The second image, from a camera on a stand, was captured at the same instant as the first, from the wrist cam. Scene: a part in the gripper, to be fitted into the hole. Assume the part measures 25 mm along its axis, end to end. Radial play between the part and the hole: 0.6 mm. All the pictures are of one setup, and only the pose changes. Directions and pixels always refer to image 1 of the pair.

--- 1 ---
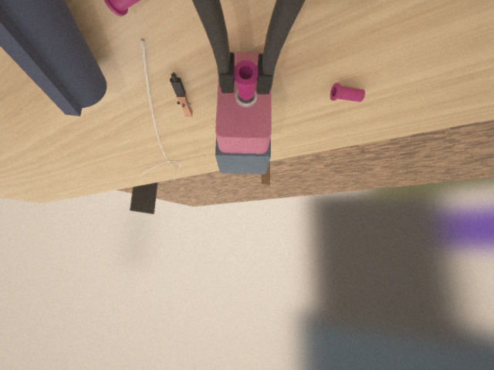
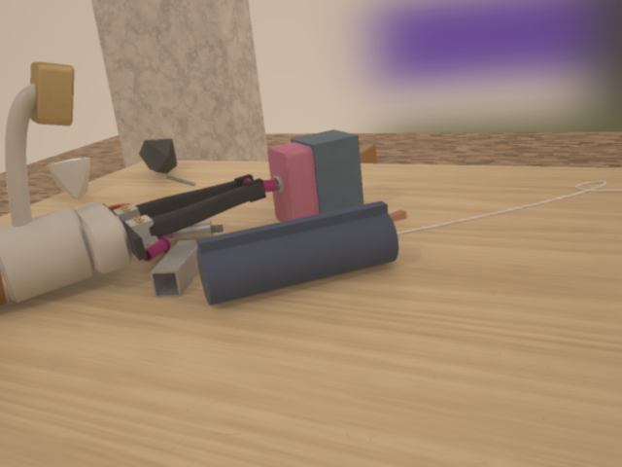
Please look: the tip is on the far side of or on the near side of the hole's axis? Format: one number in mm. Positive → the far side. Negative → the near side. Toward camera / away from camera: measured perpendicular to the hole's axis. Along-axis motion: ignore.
0.0
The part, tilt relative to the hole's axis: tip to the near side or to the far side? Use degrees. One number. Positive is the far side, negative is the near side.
+10.8
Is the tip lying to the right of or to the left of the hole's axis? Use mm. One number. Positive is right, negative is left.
0.0

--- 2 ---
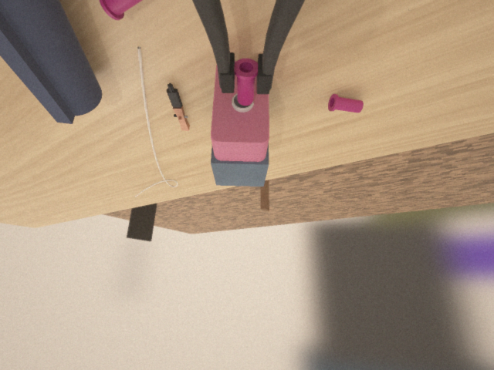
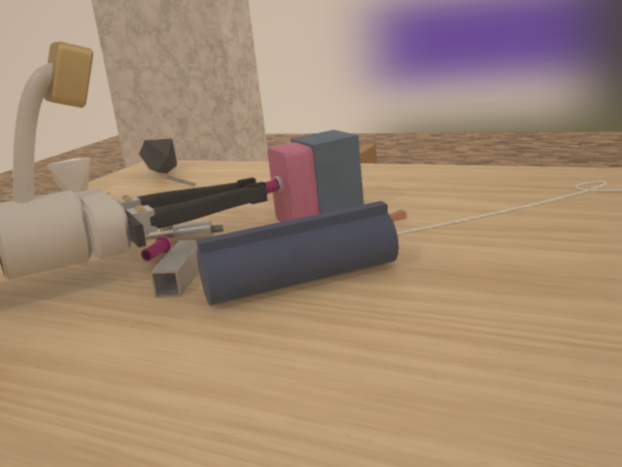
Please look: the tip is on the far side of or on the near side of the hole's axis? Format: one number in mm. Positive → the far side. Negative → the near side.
+0.8
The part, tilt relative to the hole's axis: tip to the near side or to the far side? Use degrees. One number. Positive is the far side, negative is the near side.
-2.3
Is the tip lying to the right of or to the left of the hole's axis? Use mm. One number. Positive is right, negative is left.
+1.7
